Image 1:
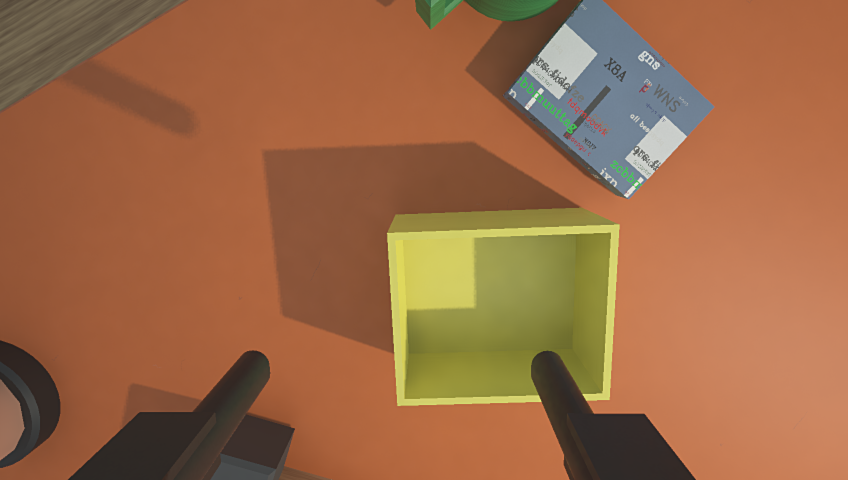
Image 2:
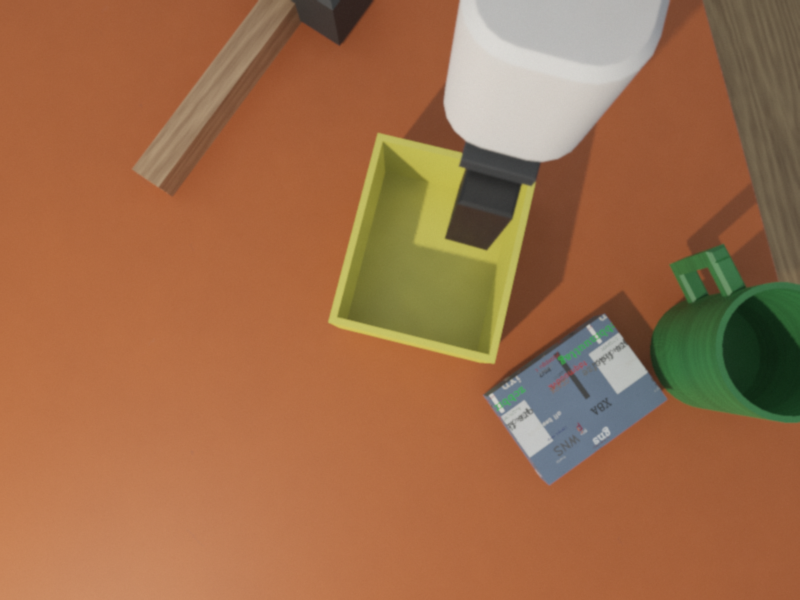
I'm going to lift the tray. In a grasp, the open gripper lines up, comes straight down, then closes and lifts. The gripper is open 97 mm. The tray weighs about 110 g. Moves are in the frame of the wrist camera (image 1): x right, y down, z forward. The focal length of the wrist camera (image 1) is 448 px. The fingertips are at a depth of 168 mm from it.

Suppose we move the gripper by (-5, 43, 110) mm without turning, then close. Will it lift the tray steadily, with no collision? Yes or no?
No

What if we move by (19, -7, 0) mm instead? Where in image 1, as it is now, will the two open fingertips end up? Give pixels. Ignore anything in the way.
(321, 347) and (581, 347)

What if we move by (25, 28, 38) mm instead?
(353, 404) and (565, 404)

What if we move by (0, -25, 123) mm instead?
(335, 275) and (485, 275)

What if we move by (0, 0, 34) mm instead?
(296, 345) and (512, 345)

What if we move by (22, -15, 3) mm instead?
(332, 324) and (587, 324)

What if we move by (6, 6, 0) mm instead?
(286, 382) and (545, 383)

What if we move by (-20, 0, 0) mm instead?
(219, 366) and (477, 367)

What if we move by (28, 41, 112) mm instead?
(377, 381) and (533, 381)
